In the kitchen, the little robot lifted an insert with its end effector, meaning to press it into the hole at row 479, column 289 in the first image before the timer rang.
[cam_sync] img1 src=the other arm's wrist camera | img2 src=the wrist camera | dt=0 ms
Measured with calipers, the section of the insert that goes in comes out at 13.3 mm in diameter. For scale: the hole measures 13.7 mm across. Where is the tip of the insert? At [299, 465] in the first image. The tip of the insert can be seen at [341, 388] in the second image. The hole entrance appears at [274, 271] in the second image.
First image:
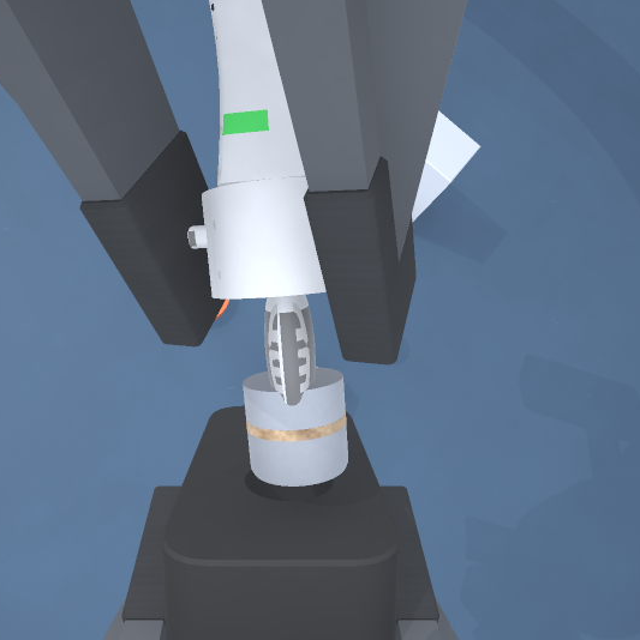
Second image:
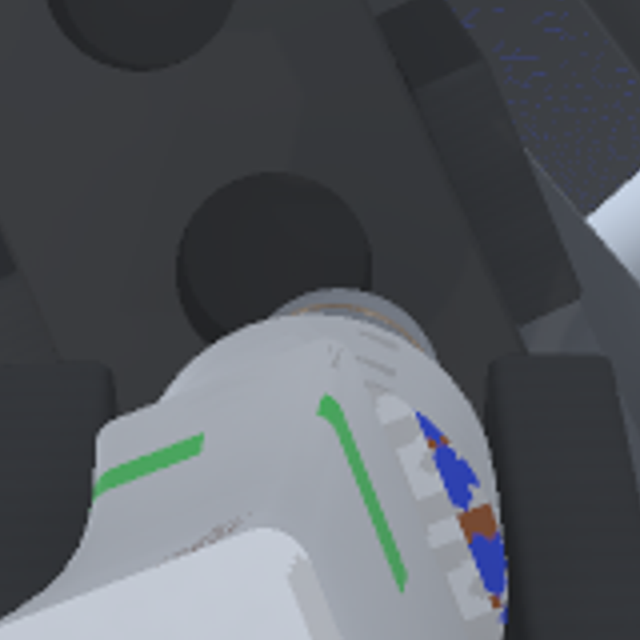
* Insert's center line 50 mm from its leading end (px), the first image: [268, 72]
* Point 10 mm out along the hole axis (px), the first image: [289, 417]
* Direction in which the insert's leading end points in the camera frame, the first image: [0.08, 0.98, 0.17]
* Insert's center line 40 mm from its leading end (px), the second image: [286, 612]
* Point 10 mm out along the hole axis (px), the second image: [272, 296]
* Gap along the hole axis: 5.9 mm
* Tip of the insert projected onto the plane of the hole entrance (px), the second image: [339, 369]
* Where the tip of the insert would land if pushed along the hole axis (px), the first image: [299, 505]
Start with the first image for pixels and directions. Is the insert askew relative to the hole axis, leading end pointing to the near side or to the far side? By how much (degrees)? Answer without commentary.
Near side, 1°
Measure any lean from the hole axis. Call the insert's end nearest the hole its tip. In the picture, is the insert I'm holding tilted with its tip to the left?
No
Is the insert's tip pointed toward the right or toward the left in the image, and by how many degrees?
Toward the right, 5°
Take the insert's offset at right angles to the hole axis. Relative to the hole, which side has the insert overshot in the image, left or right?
Right
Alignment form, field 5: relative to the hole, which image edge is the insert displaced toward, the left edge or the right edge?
Right edge
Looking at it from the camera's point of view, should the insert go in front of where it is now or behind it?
behind
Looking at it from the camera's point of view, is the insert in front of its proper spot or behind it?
front
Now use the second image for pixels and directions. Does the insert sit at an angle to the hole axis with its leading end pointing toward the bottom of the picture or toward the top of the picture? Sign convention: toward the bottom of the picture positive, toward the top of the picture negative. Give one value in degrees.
-1
